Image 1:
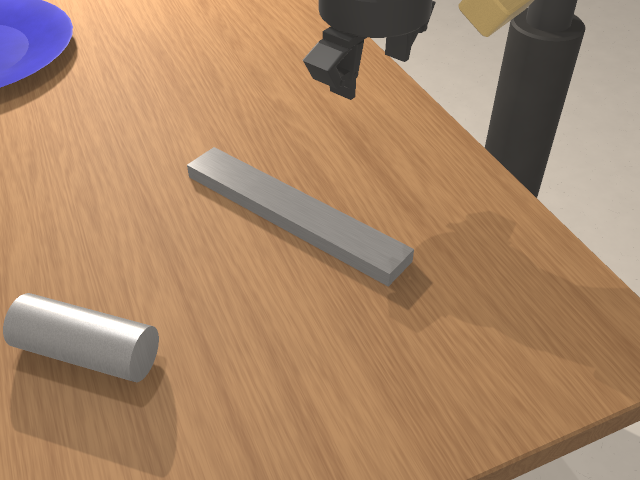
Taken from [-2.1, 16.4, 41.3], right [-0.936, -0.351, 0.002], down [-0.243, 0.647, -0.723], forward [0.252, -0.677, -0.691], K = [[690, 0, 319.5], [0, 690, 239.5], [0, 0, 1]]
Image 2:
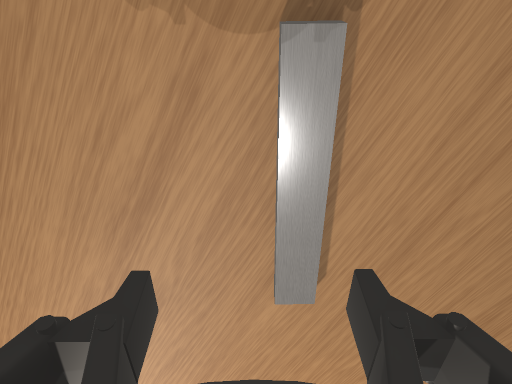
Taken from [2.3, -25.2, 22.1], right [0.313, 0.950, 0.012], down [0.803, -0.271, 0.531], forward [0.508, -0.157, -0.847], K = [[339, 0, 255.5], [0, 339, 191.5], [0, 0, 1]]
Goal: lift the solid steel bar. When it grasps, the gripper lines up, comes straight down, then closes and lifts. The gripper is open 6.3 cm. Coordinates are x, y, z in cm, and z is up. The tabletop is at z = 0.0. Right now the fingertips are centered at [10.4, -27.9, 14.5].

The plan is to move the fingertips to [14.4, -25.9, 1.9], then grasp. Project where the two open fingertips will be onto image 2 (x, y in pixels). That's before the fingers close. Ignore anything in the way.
[252, 180] and [343, 180]

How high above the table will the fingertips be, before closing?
1.9 cm

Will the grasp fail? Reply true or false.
true
